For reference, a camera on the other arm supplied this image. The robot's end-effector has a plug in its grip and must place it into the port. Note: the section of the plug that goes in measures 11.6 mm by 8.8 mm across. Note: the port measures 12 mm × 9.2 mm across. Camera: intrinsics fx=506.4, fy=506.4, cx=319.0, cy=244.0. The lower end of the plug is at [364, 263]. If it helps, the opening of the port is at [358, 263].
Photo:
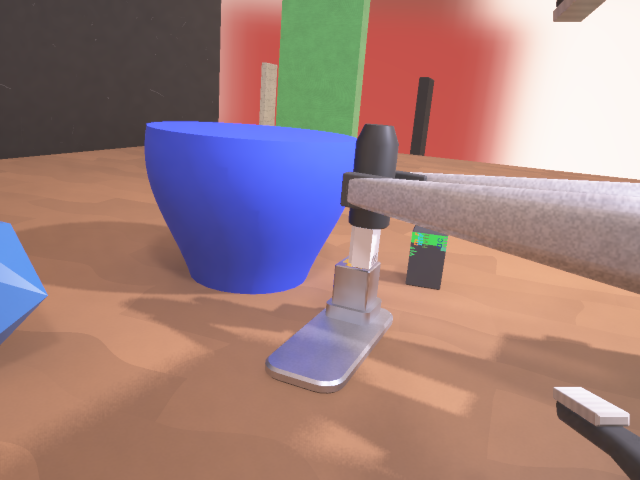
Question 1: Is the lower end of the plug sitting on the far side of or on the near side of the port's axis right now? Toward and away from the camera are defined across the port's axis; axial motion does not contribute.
near side
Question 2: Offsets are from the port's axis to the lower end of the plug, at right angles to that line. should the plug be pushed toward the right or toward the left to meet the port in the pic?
toward the left
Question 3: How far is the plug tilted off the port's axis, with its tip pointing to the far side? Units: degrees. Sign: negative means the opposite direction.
0
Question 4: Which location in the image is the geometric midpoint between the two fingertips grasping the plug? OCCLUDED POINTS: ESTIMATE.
[357, 185]
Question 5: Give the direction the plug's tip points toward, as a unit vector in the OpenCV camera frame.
[-0.08, 0.96, 0.28]
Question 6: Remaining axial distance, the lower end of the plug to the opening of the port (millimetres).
3.6 mm
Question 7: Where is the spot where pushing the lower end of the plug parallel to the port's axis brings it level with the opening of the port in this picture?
[363, 273]
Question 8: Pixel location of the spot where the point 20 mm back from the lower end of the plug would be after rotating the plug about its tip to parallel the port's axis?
[370, 210]
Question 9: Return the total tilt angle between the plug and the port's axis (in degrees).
0
